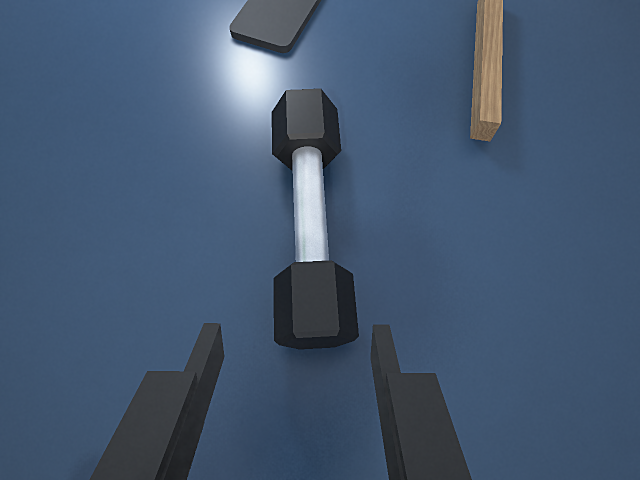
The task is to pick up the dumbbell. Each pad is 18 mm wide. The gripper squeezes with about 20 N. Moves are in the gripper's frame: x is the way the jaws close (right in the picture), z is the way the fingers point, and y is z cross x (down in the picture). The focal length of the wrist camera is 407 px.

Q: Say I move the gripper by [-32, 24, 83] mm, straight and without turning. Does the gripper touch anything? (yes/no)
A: yes

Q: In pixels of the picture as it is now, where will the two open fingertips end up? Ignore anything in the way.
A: [204, 282] and [304, 283]

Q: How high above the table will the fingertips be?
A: 48 mm

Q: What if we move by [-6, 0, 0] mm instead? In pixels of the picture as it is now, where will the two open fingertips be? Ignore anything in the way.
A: [209, 338] and [358, 339]

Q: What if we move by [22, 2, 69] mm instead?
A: [286, 264] and [395, 265]

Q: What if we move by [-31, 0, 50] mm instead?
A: [186, 278] and [304, 278]

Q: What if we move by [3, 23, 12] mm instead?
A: [238, 360] and [371, 361]
